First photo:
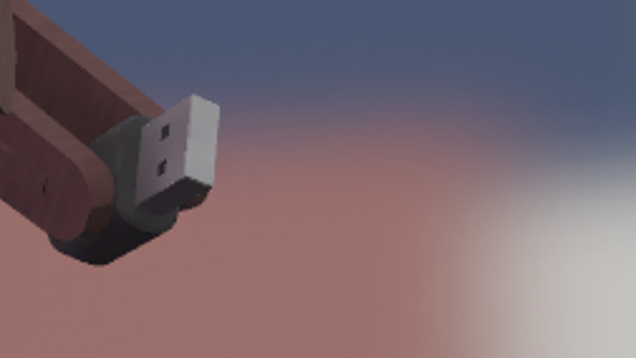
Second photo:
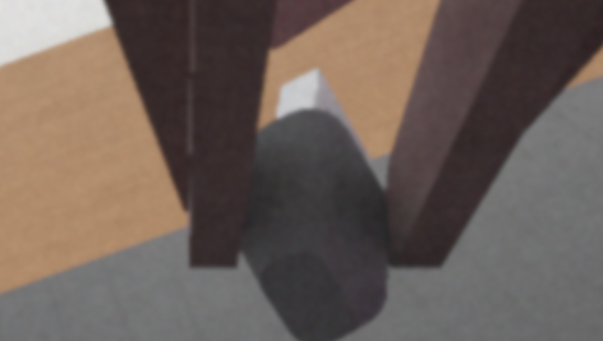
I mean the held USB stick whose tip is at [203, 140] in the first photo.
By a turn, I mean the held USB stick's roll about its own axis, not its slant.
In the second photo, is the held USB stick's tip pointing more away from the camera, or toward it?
away

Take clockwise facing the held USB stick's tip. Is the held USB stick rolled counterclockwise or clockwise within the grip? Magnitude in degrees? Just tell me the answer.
clockwise, 32°
